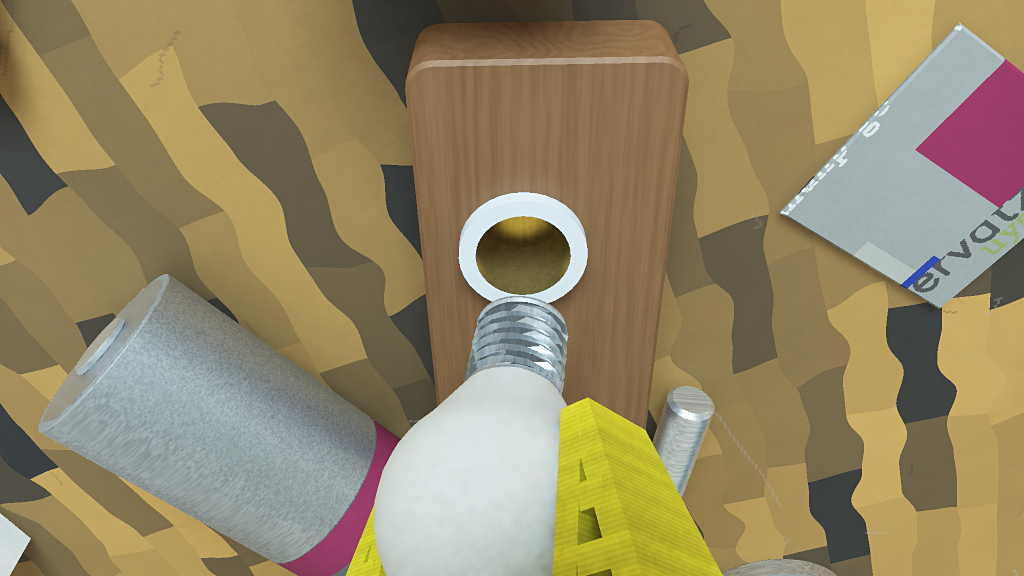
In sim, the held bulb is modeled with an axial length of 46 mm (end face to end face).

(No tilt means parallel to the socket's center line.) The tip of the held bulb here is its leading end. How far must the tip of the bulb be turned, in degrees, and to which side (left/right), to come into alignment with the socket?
8 degrees, left
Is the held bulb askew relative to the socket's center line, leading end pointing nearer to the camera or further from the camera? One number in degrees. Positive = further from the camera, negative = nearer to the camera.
-8
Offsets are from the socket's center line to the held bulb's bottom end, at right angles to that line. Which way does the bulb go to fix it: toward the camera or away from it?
Toward the camera, 5.5 mm.
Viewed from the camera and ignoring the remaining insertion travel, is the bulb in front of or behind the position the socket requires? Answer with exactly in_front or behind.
behind
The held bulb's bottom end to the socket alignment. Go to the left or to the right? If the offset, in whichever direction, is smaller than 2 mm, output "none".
none
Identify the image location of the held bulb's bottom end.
(522, 325)
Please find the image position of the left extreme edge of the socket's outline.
(475, 258)
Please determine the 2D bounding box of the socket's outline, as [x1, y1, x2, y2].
[475, 216, 570, 294]
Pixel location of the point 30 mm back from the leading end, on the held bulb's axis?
(496, 504)
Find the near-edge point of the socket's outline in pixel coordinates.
(521, 216)
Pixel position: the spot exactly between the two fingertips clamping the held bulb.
(504, 461)
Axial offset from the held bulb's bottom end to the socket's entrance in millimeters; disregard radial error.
10.3 mm
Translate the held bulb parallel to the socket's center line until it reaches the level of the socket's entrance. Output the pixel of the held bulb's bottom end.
(521, 285)
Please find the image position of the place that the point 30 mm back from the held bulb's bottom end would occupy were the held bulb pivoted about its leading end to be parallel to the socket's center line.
(527, 486)
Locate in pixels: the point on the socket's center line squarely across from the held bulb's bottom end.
(524, 296)
